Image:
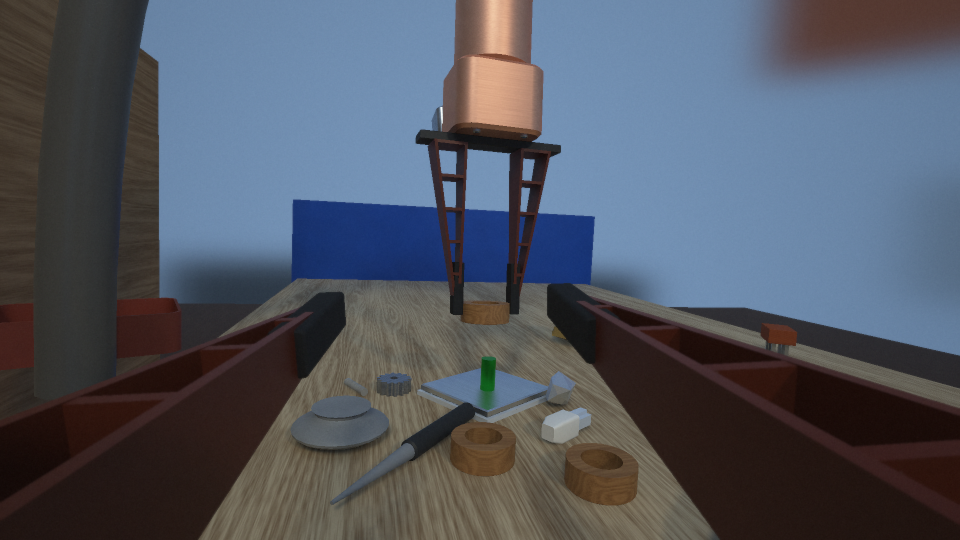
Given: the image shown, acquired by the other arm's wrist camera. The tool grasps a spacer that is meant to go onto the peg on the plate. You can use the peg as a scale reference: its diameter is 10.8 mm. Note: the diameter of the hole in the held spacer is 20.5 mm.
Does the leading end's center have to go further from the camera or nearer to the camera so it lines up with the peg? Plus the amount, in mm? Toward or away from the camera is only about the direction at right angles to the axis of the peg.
Hard to tell from this view: probably between 3 mm nearer and 9 mm further. A closer look or another angle would help.
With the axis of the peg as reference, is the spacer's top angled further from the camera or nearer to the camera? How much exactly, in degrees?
3.5° further
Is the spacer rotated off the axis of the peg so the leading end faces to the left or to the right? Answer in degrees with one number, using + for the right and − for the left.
1.0
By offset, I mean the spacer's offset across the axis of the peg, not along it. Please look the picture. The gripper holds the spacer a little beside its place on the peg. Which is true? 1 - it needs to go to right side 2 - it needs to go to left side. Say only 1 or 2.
1
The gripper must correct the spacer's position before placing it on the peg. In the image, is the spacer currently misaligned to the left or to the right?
To the left
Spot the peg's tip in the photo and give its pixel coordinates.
(488, 358)
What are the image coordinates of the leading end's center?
(484, 321)
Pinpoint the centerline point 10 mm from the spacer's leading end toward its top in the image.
(485, 307)
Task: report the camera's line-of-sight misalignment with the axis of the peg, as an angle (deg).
74.3
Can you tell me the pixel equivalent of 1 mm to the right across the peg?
1.4
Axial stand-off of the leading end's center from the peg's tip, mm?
27 mm
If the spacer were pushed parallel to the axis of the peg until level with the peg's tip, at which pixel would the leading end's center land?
(482, 358)
